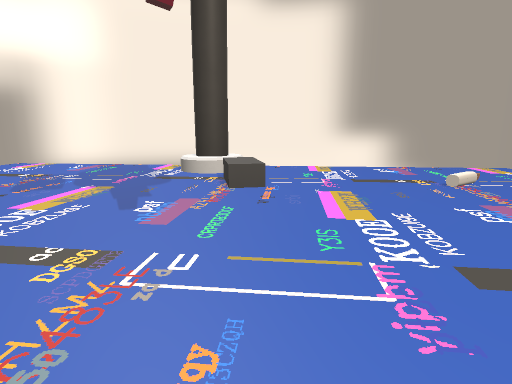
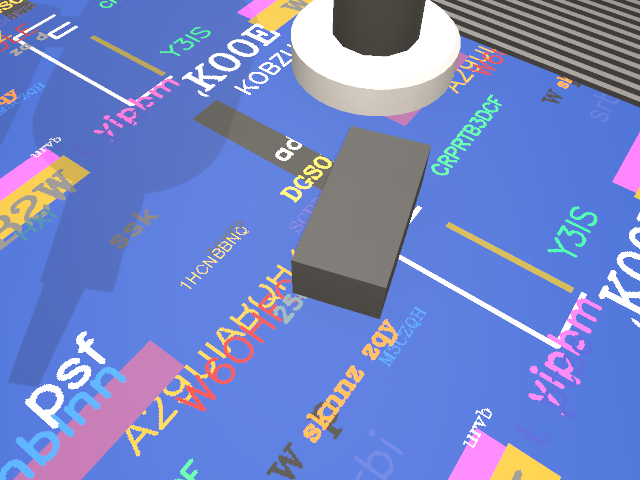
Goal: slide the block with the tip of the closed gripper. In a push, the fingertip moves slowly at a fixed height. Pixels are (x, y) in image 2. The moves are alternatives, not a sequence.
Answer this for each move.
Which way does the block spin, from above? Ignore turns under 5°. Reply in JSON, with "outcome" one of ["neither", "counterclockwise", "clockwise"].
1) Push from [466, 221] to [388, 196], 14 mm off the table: {"outcome": "counterclockwise"}
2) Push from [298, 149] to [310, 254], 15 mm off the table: {"outcome": "counterclockwise"}
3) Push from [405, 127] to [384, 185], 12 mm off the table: {"outcome": "neither"}
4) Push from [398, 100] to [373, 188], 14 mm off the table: {"outcome": "neither"}
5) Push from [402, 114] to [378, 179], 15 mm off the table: {"outcome": "neither"}
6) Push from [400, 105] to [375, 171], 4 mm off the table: {"outcome": "neither"}
